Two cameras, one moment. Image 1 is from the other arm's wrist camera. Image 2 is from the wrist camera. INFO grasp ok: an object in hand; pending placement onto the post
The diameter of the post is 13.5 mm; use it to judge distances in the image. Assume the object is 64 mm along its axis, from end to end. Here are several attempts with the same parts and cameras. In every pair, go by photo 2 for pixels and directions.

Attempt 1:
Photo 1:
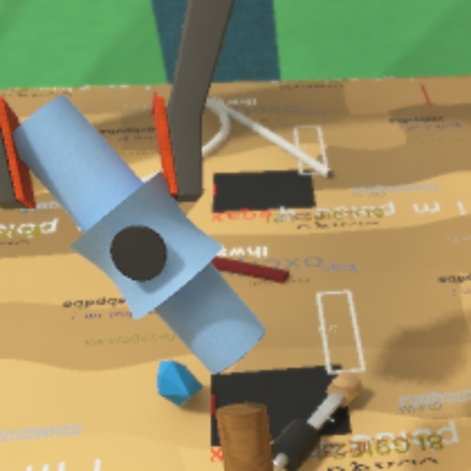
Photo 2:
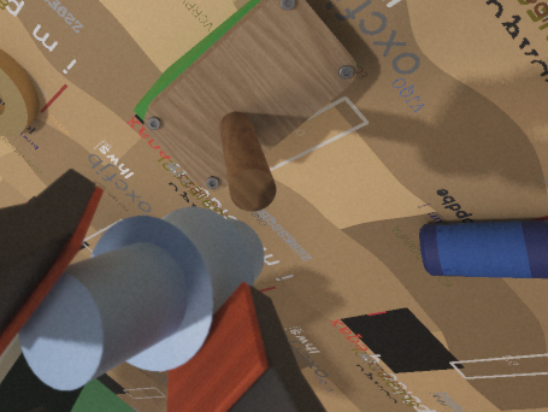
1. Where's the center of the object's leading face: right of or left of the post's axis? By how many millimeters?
8.9 mm left
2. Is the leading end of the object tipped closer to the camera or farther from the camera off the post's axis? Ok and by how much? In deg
27.0 degrees farther
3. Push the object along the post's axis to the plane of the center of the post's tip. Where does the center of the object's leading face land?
(227, 220)
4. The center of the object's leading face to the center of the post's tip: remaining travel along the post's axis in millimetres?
17.3 mm

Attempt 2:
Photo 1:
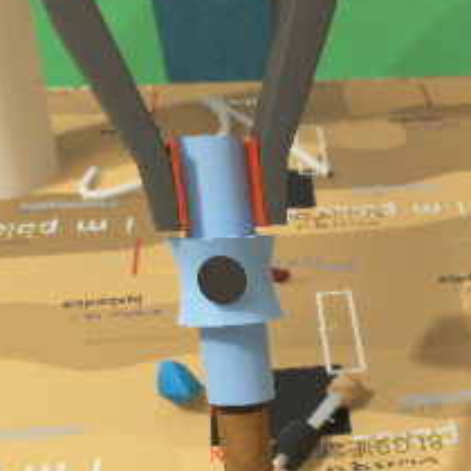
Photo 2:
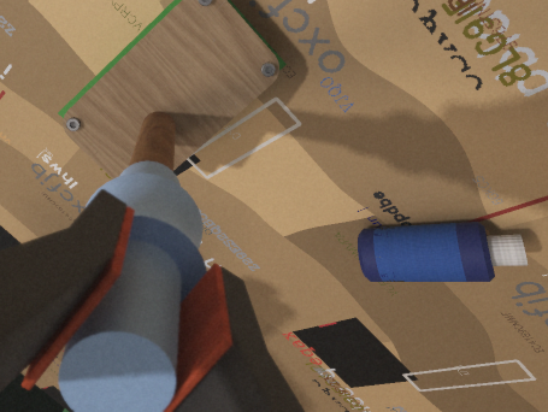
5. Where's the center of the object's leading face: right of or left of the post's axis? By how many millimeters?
0.3 mm right
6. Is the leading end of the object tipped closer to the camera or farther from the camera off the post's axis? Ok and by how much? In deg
0.1 degrees closer
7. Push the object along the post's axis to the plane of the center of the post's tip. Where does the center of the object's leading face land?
(149, 187)
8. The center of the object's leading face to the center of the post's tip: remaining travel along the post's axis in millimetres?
2.8 mm

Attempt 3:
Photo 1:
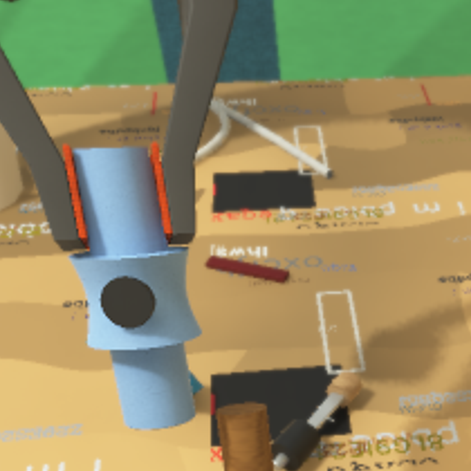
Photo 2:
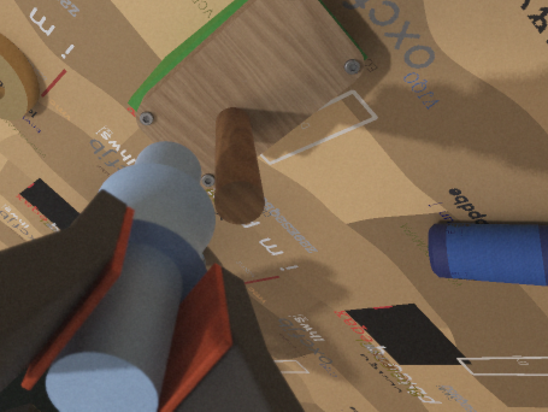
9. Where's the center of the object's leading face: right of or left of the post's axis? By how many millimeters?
19.5 mm left
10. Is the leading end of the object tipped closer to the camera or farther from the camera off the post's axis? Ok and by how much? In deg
2.4 degrees closer
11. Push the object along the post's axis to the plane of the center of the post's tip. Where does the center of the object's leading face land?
(168, 169)
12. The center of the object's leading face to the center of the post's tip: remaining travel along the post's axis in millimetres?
0.7 mm

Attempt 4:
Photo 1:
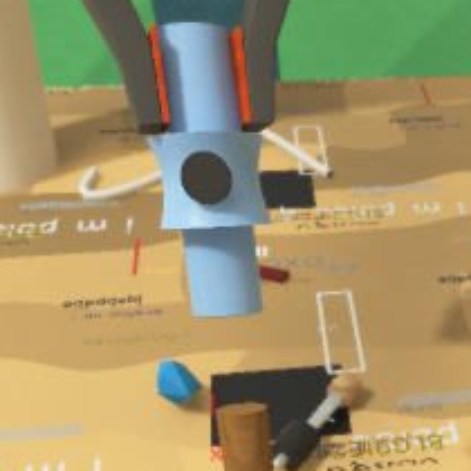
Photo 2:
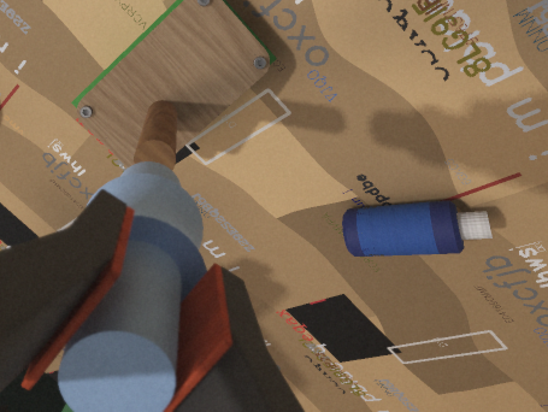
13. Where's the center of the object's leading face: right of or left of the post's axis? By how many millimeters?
0.1 mm left
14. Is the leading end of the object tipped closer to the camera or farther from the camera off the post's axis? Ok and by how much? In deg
0.0 degrees
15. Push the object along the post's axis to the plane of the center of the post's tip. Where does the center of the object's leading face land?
(154, 160)
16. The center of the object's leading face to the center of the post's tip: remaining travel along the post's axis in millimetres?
25.5 mm

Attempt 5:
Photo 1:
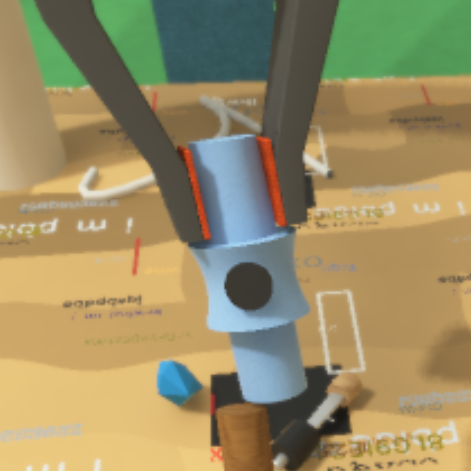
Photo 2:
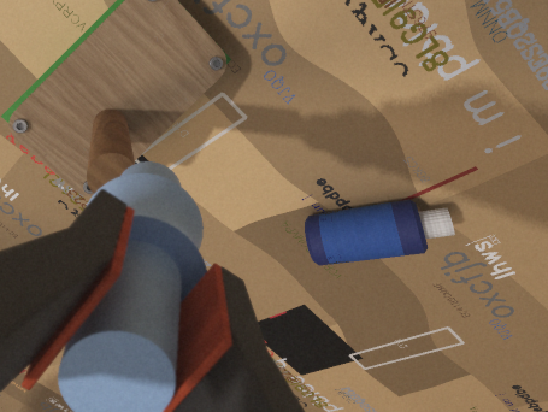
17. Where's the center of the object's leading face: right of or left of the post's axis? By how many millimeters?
9.2 mm right
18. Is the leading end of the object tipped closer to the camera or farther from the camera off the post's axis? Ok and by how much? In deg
0.8 degrees closer
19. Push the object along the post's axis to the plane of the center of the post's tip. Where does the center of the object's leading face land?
(147, 188)
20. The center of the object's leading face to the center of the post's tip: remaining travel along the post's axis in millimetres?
3.2 mm

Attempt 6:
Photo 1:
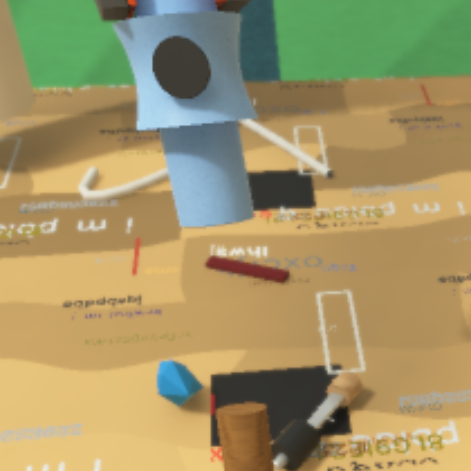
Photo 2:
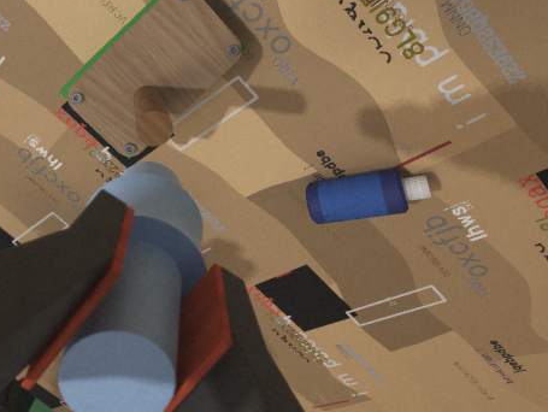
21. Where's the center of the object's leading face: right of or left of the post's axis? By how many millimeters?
5.5 mm left
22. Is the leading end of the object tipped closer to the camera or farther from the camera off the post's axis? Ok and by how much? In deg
0.4 degrees closer
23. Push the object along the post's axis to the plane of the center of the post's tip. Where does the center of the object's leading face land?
(142, 143)
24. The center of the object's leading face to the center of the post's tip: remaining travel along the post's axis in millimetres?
47.8 mm
